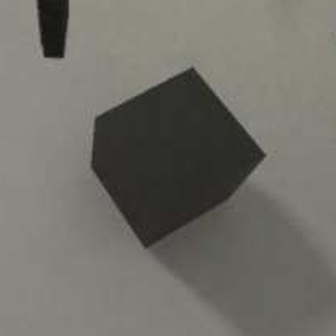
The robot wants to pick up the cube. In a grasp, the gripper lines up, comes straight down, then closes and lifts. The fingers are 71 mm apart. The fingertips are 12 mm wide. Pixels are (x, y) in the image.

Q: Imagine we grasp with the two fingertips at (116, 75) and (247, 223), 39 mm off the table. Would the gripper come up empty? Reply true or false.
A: false
